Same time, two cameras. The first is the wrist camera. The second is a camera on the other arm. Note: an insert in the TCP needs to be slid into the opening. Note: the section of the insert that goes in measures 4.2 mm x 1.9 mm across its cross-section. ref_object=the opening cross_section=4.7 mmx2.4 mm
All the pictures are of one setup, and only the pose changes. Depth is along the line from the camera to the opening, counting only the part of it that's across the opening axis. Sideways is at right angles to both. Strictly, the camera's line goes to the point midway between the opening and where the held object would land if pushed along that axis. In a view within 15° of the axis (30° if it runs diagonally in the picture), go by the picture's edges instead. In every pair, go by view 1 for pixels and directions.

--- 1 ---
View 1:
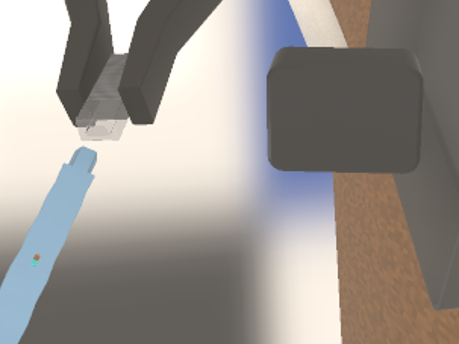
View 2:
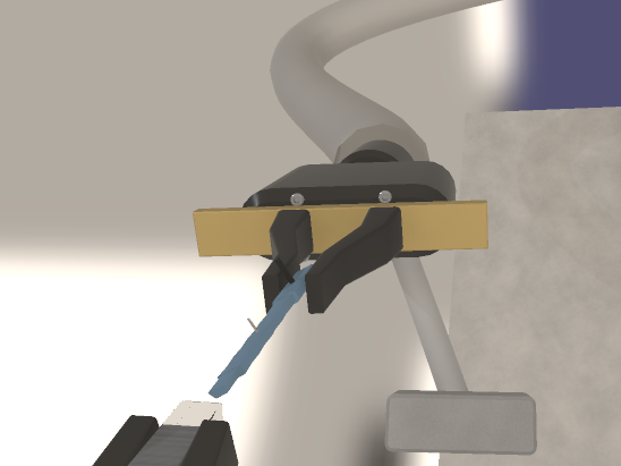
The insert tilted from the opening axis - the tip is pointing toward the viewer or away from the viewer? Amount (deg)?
0 degrees
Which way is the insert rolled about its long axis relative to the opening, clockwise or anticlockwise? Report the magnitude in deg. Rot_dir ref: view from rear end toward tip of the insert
33 degrees clockwise
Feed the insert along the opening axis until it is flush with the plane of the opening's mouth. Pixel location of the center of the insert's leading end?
[97, 131]

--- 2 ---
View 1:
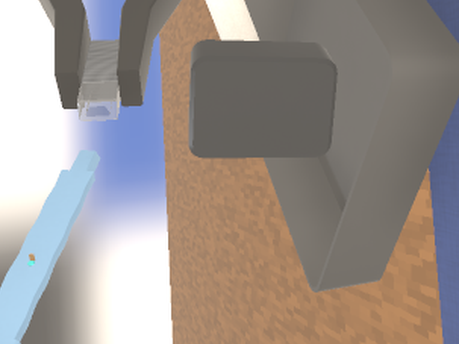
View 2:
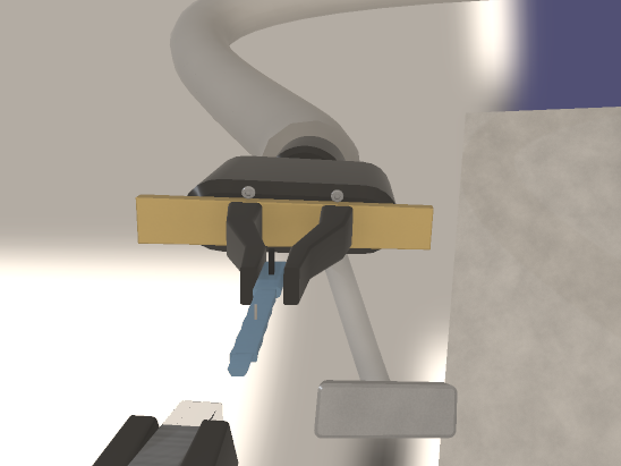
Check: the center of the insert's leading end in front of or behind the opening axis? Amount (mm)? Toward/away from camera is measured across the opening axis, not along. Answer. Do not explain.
1 mm in front
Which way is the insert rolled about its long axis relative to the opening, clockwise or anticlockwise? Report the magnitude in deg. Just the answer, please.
2 degrees anticlockwise
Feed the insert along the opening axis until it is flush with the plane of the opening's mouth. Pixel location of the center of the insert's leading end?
[97, 105]

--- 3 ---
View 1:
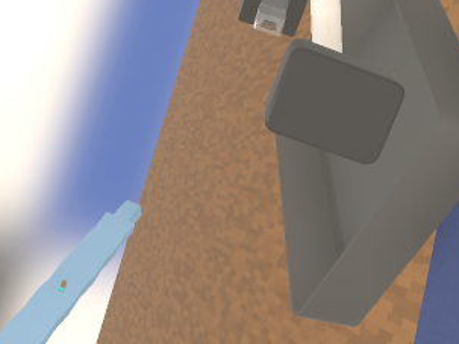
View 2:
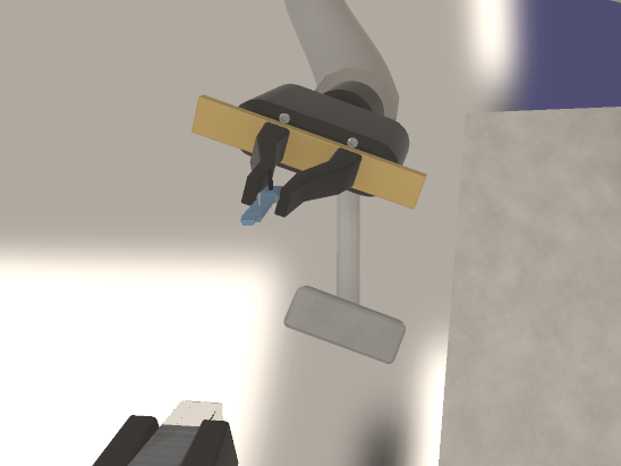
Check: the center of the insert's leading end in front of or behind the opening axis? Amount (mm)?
14 mm behind
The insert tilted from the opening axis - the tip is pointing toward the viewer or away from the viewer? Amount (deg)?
5 degrees away
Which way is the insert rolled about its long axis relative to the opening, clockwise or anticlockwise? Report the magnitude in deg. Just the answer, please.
1 degree clockwise
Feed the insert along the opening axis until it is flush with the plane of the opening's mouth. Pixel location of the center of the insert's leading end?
[191, 51]

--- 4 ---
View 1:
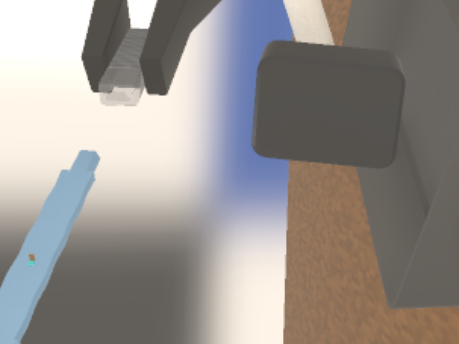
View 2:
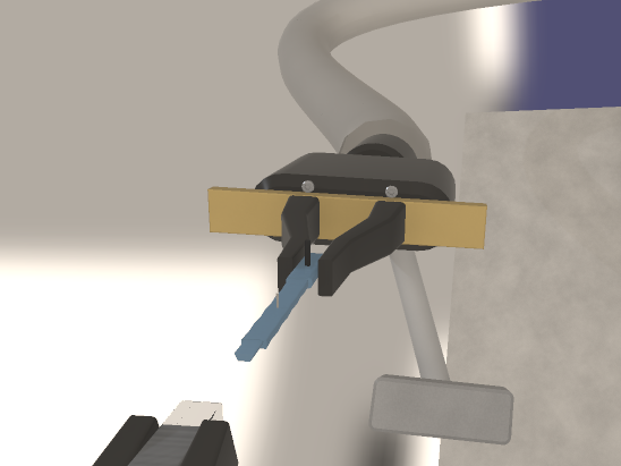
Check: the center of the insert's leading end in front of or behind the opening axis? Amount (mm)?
0 mm
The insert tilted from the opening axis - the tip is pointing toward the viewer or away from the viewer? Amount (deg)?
0 degrees
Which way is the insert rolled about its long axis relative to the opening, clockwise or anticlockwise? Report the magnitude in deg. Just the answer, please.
0 degrees
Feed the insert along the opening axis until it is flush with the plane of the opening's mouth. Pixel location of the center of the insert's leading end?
[117, 96]

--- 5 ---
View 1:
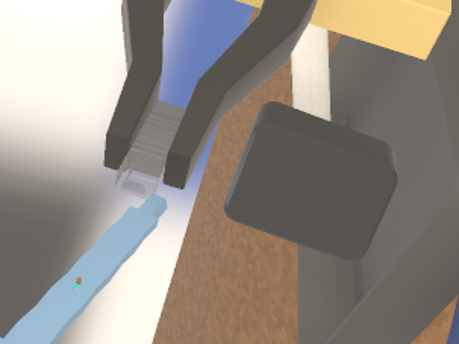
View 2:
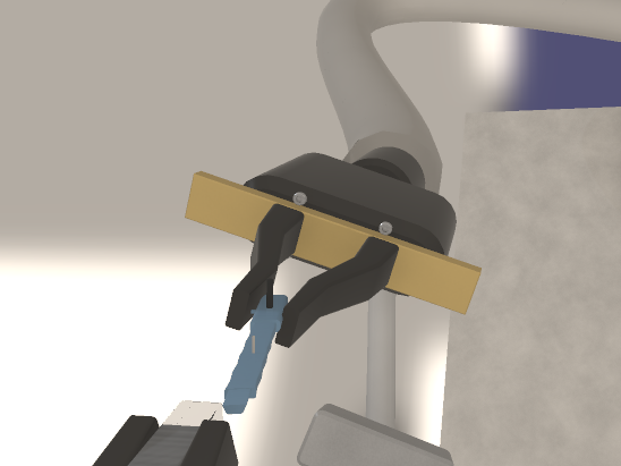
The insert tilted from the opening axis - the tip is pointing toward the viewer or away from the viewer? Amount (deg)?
4 degrees away
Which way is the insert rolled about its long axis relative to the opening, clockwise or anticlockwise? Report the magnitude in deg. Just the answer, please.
0 degrees
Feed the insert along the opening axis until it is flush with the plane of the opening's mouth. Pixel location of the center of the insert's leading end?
[161, 194]

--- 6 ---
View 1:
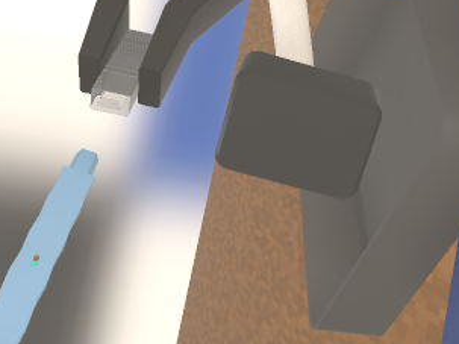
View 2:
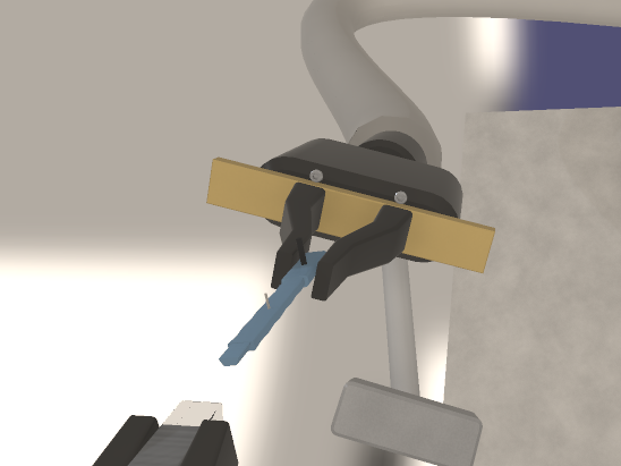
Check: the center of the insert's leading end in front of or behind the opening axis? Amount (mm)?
3 mm behind
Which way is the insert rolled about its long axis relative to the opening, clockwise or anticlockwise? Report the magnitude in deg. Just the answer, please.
11 degrees clockwise
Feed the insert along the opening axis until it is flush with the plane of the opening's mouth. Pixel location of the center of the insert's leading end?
[108, 117]
